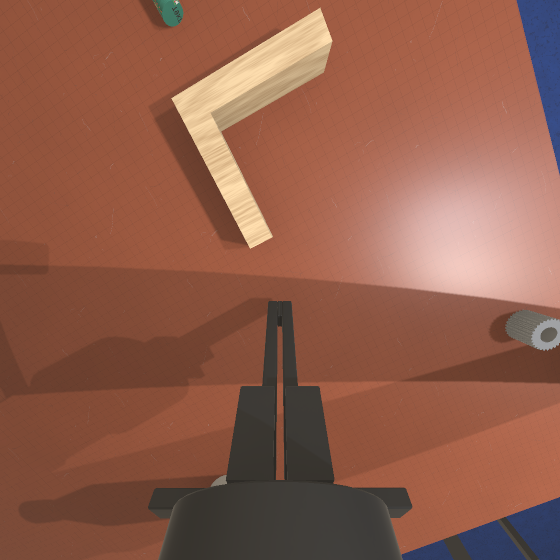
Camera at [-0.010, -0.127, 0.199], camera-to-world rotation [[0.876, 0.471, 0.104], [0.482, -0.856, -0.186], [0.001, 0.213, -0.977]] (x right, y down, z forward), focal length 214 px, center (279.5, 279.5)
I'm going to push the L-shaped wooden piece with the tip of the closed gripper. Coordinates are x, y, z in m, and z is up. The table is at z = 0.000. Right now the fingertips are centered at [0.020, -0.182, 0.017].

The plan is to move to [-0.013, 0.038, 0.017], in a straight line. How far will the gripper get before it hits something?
All the way

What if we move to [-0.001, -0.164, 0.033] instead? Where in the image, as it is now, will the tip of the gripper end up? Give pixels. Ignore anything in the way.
[267, 281]
